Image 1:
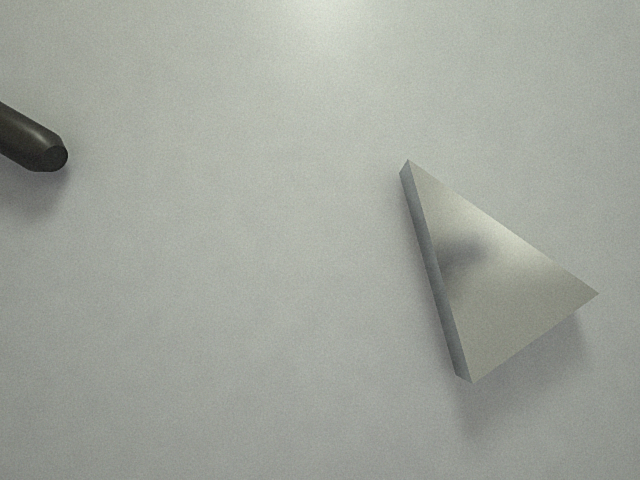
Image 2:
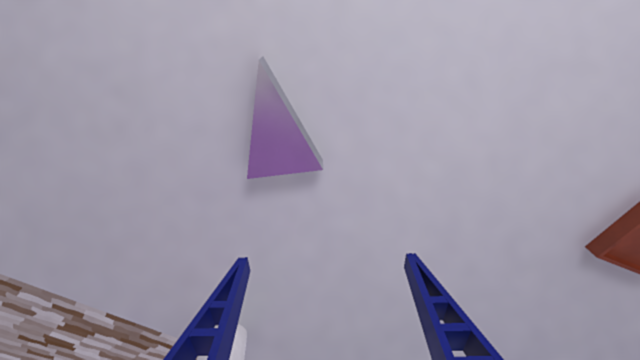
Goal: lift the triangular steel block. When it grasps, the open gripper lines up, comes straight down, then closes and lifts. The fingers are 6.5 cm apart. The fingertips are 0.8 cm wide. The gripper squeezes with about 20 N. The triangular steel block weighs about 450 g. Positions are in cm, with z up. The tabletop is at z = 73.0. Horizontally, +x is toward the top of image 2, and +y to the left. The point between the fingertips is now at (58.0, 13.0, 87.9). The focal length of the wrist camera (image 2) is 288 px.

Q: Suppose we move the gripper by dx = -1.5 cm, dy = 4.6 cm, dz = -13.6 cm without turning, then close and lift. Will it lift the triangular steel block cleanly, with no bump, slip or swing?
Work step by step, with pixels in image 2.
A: Open fingertips: (231, 154) and (307, 152)
Their height above the table: 1.3 cm
Way in: a finger hits the triangular steel block at (312, 159).
Answer: No.
